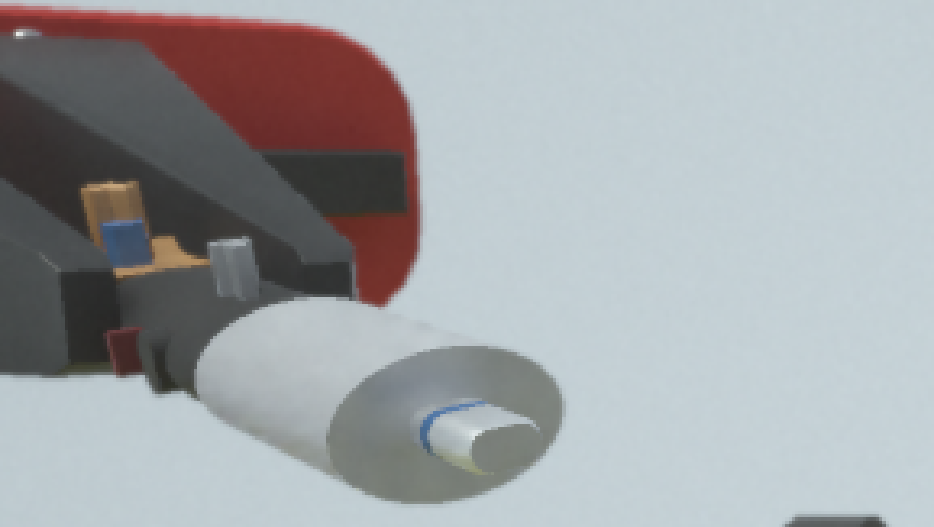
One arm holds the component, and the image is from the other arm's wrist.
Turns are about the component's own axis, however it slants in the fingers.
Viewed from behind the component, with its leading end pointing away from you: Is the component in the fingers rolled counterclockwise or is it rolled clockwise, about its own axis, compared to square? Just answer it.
clockwise

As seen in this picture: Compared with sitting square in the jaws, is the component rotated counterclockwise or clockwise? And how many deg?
counterclockwise, 7°
